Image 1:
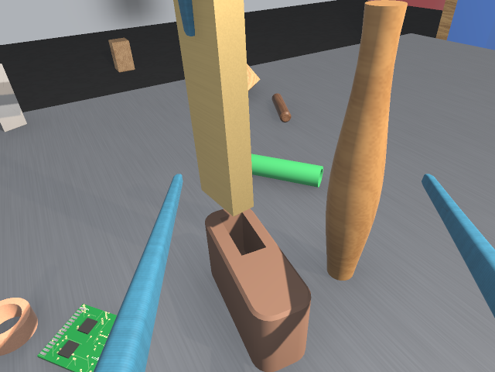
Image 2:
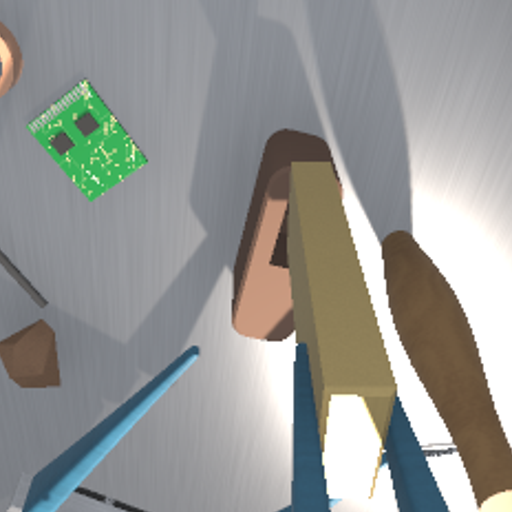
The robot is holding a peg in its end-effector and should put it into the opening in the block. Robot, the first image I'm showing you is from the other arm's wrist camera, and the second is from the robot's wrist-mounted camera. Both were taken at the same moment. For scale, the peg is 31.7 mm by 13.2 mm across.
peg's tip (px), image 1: (226, 199)
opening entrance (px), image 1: (241, 231)
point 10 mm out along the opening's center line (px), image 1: (241, 217)
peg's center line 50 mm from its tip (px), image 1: (218, 114)
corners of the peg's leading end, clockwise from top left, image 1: (204, 191), (220, 184), (250, 208), (234, 216)
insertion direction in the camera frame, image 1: [0.03, 0.82, 0.57]
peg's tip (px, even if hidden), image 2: (307, 205)
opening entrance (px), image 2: (296, 232)
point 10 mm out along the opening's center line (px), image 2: (298, 245)
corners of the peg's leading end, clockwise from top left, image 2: (294, 164), (326, 164), (319, 243), (290, 243)
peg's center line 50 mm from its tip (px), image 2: (320, 278)
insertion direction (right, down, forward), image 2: [0.00, -0.65, 0.76]
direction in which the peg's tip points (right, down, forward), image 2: [0.01, -0.63, 0.77]
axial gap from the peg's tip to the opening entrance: 11.3 mm
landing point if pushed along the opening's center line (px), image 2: (304, 192)
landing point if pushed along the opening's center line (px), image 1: (228, 215)
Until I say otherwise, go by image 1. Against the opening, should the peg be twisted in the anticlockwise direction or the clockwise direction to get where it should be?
clockwise
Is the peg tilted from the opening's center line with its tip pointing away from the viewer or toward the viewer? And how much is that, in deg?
toward, 0.4°
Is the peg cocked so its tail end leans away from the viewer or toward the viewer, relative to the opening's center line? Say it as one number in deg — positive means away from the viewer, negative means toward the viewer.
0.4
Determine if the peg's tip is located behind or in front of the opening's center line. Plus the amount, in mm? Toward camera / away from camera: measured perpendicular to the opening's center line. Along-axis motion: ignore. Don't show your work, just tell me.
behind, 14.8 mm
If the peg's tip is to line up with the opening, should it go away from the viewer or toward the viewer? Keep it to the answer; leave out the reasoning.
toward
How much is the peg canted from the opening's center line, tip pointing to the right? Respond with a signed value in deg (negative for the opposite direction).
0.9
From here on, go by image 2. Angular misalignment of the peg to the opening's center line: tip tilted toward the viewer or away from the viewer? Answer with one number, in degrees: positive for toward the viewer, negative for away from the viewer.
-0.9
